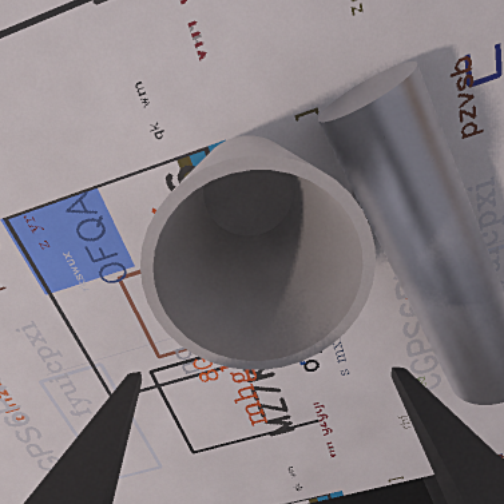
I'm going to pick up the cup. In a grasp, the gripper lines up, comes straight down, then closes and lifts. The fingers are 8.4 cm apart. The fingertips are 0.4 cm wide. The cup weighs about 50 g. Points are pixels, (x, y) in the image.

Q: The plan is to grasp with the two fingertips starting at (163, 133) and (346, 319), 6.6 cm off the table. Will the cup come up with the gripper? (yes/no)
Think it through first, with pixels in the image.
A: Way in: clear.
The fingers overlap it by 2.0 cm from their tips.
Width at the pads: 6.4 cm
Once gripped, the pads press on it about 10° from head-on.
Weight: about 50 g
Center of mass: (251, 222), 0.6 cm horizontally from the middle of where it's gripped
The pads can hold that.
Answer: yes
